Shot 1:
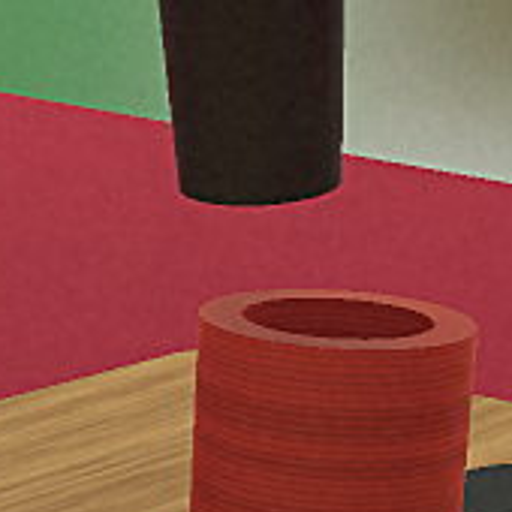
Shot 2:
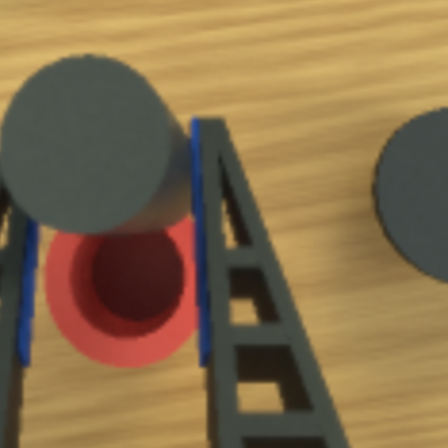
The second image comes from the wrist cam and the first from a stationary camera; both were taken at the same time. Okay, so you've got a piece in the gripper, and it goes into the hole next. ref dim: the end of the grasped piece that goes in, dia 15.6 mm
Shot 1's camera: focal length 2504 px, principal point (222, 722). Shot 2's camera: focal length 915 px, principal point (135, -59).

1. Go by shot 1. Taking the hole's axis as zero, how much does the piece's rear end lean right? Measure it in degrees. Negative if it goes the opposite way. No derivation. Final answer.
-6

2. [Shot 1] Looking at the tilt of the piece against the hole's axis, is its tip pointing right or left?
right

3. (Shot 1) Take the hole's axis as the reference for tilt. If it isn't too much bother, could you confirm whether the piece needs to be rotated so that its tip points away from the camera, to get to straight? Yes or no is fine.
No

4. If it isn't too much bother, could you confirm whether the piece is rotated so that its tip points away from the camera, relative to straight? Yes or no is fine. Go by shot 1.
Yes

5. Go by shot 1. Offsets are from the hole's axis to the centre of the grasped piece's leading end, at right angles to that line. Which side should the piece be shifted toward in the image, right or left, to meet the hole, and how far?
Right, 7.1 mm

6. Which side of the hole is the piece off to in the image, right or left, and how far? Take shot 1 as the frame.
Left, 7.1 mm

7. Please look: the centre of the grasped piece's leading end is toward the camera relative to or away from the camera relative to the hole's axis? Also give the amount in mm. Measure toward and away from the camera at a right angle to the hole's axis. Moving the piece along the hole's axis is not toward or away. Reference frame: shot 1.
away, 10.7 mm
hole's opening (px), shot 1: (338, 317)
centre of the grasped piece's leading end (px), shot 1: (260, 183)
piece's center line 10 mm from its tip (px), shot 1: (254, 64)
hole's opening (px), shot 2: (127, 275)
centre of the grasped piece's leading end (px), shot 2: (150, 176)
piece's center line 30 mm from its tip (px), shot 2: (100, 150)
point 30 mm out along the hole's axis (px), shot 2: (114, 280)
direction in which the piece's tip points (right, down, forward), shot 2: [0.18, 0.33, 0.93]
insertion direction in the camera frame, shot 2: [0.04, 0.33, 0.94]
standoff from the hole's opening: 8.8 mm
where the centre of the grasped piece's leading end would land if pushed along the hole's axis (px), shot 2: (151, 182)
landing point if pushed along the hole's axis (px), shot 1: (254, 287)

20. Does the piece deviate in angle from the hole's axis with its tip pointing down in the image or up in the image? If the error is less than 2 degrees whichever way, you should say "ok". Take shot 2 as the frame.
ok
